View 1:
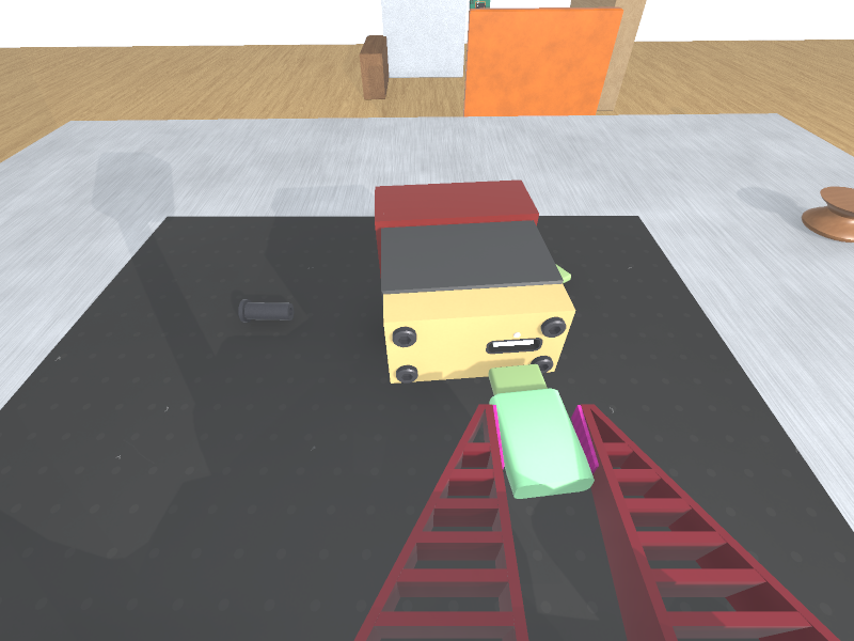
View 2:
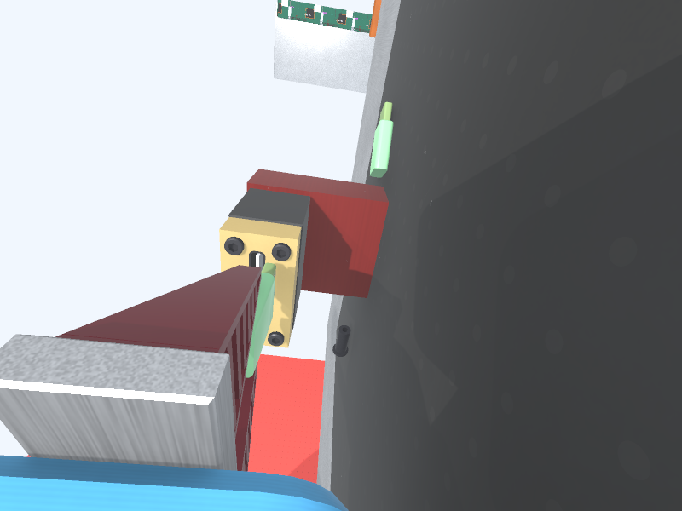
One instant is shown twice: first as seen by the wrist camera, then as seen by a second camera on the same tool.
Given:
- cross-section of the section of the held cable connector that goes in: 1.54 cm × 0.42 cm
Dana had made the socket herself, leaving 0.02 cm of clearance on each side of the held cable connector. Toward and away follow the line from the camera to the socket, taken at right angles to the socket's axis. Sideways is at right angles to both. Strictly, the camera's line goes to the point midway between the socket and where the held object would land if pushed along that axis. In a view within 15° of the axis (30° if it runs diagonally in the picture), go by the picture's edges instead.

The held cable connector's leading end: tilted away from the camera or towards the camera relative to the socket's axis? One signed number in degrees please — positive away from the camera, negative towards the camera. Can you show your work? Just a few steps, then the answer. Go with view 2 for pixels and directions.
If it were straight, the held cable connector would be seen about 36° from end-on
It's seen about 34° from end-on
Its tail end leans 36 - 34 = 2° towards the camera, so its leading end points away from the camera
So: 2
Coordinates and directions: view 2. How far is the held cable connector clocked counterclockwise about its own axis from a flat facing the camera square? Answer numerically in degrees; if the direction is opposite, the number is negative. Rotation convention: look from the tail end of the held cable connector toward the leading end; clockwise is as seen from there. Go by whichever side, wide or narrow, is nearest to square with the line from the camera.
16
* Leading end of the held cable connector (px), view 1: (512, 369)
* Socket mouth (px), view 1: (514, 345)
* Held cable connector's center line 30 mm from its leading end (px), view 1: (544, 461)
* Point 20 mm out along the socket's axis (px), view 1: (531, 401)
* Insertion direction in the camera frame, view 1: [-0.08, -0.71, 0.70]
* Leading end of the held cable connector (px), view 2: (269, 280)
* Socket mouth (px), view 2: (256, 270)
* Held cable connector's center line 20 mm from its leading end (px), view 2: (256, 313)
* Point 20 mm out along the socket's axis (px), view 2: (242, 303)
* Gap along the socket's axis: 4.5 mm
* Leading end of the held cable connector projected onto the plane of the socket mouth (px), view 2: (272, 274)
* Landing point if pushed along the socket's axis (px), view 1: (509, 358)
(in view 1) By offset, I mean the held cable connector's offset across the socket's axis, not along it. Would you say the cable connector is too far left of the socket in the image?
Yes
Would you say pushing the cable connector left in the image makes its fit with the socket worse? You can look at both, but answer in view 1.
Yes
